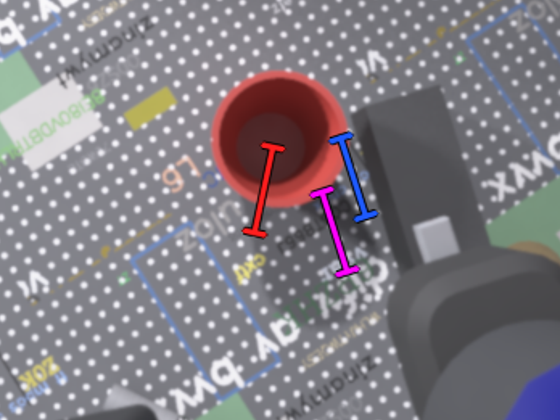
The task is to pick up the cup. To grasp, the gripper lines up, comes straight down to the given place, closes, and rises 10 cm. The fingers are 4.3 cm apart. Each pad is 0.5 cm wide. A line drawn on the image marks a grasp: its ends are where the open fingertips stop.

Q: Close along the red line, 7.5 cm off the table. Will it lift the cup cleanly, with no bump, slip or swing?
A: Yes.
